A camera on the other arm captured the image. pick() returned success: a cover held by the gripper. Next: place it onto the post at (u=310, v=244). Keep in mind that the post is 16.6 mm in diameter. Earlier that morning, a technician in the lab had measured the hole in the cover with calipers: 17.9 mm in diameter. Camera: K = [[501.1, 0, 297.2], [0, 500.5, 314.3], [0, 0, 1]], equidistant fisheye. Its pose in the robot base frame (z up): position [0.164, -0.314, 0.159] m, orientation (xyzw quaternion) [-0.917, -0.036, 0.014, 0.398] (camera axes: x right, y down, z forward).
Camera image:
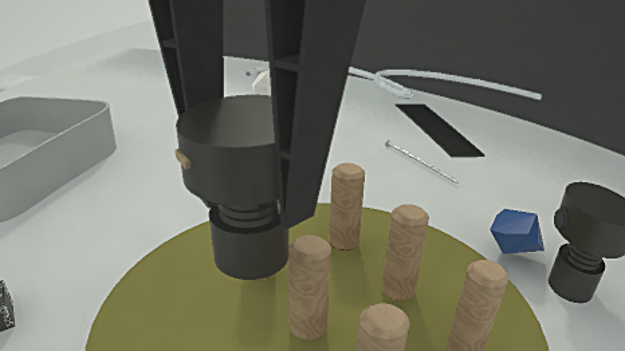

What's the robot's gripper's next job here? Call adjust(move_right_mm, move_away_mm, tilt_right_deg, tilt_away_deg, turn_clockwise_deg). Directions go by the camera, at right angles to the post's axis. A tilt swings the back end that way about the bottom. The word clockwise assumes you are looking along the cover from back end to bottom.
adjust(22.1, 7.6, 0, 2, 0)
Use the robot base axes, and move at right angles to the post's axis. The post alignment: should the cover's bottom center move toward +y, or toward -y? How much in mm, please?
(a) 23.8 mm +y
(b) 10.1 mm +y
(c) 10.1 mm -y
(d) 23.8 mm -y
b
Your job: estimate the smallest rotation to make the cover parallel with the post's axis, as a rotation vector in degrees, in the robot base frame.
[-2, -1, 0]
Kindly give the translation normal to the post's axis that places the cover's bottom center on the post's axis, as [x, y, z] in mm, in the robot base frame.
[21.1, 10.1, 0.0]
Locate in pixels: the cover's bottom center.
x=251, y=255
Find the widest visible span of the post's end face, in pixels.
33
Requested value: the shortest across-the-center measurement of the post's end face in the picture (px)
19
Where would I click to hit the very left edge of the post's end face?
x=293, y=244
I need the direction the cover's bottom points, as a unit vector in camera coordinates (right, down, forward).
[-0.01, 0.70, 0.71]
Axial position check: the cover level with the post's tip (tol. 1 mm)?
yes
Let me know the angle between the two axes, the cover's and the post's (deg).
2
